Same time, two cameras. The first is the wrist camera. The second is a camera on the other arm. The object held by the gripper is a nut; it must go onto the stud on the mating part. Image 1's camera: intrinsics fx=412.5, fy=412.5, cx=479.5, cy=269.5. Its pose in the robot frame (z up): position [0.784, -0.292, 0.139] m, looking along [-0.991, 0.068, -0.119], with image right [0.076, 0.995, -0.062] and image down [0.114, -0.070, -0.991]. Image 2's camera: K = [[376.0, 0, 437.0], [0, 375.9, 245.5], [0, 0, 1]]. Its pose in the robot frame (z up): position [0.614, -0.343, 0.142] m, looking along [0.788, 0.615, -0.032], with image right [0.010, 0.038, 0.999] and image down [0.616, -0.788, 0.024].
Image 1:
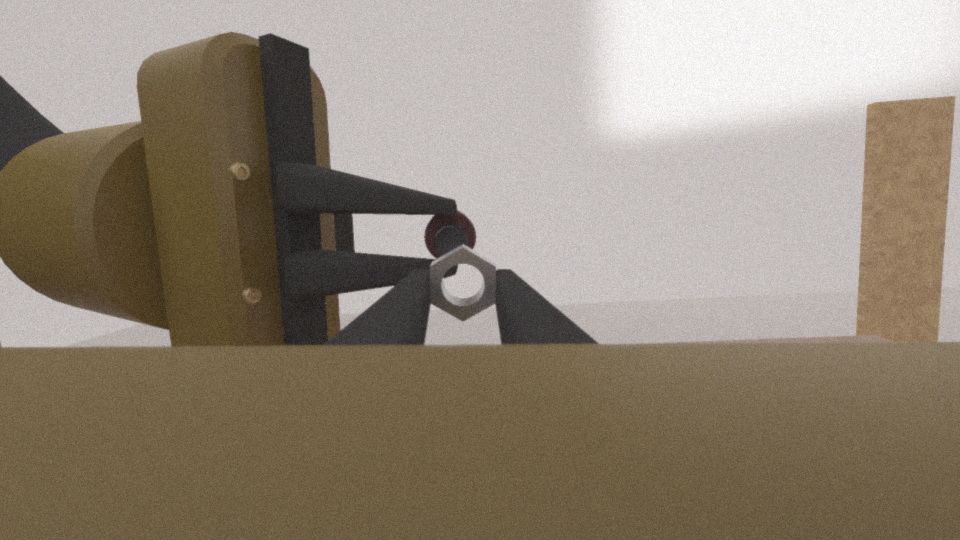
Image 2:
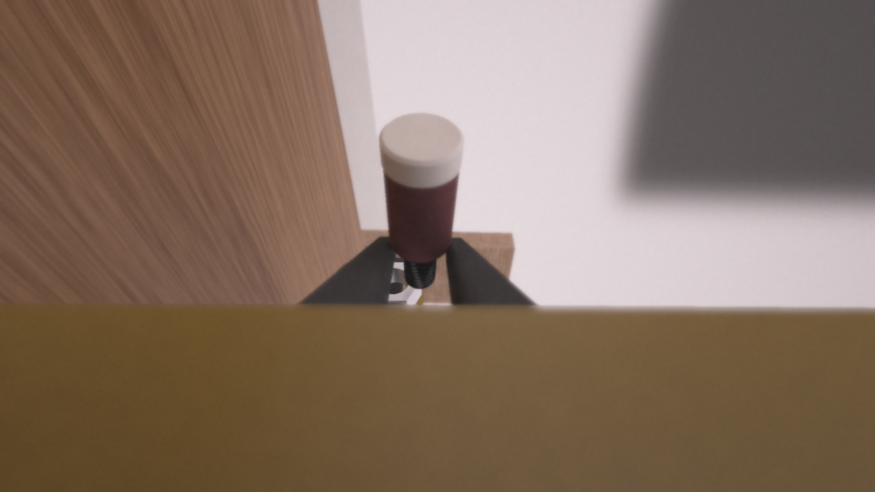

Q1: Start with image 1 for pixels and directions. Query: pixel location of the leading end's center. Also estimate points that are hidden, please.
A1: (463, 278)

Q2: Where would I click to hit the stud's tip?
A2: (451, 243)

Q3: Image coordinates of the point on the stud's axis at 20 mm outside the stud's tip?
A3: (452, 255)

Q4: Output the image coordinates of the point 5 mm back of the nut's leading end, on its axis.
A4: (463, 283)

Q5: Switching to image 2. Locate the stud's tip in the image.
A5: (419, 276)

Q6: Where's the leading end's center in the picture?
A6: (393, 280)

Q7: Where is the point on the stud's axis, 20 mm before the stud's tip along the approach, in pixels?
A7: (419, 314)

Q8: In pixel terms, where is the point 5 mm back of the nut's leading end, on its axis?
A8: (394, 291)

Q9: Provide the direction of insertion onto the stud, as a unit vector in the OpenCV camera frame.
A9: [0.04, -0.61, -0.79]

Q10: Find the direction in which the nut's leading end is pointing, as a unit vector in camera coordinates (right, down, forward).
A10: [0.04, -0.64, -0.76]

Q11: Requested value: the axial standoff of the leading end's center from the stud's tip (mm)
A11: 5.8

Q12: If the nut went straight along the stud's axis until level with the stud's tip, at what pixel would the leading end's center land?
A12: (392, 268)

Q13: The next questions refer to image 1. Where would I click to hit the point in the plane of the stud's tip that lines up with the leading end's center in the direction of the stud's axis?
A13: (462, 274)

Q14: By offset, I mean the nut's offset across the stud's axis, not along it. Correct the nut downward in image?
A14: No

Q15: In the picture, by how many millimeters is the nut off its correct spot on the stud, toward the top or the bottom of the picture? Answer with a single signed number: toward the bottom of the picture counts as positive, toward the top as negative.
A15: +7.0 mm
